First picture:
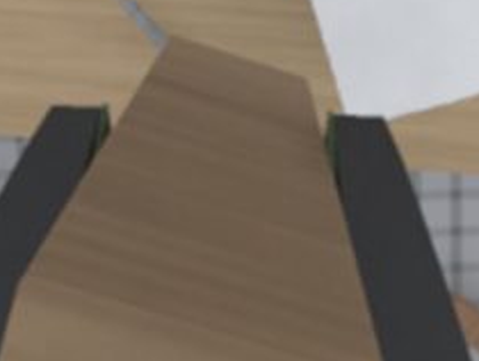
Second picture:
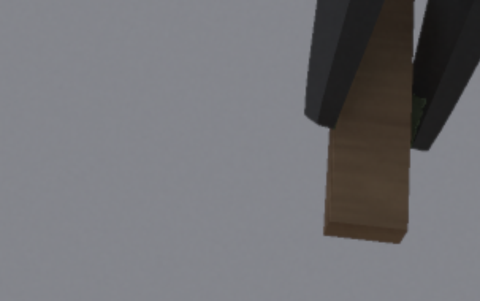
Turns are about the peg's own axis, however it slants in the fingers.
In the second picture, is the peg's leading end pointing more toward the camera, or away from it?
toward
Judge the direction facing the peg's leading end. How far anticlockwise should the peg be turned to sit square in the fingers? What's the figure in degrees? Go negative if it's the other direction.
-17
